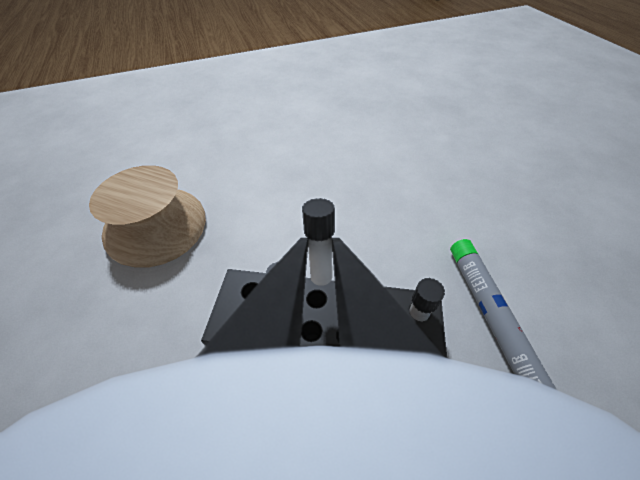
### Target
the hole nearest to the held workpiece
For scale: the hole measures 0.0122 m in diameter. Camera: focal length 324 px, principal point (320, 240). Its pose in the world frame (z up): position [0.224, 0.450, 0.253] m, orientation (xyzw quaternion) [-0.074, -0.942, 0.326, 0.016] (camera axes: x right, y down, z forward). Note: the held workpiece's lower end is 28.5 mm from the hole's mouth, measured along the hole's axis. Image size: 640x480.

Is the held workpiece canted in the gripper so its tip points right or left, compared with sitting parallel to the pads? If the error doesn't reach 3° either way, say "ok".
ok

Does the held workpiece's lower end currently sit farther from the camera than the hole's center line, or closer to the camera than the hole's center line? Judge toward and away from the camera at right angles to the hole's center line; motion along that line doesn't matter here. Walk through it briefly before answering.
Tip at (321, 278), hole at (316, 298)
Gap along the axis ≈ 28.5 mm
Pushed straight in, it lands at (322, 303)
Its miss has a component of 4.5 px closer to the camera
Scale that way ≈ 1.5 px/mm
Offset = 4.5 / 1.5 = 3.0 mm
Final answer: closer

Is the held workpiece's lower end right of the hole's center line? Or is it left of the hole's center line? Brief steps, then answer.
Tip at (321, 278), hole at (316, 298)
Gap along the axis ≈ 28.5 mm
Pushed straight in, it lands at (322, 303)
Its miss has a component of 5.3 px right
Scale that way ≈ 1.66 px/mm
Offset = 5.3 / 1.66 = 3.2 mm
Final answer: right

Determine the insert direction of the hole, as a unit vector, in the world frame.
[0.00, 0.00, -1.00]

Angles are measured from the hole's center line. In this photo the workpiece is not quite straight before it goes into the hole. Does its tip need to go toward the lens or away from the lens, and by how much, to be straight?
Away from the lens, 11°

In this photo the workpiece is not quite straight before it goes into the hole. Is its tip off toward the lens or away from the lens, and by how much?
Toward the lens, 11°

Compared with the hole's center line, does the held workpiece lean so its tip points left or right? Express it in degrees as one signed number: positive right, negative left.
0

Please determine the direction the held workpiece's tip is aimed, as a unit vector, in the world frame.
[0.01, 0.19, -0.98]
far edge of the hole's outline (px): (316, 289)
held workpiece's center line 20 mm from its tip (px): (320, 250)
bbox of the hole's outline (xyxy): [306, 289, 326, 308]
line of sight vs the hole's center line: 28°
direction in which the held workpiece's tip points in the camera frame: [0.03, 0.76, 0.65]
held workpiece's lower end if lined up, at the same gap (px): (315, 273)
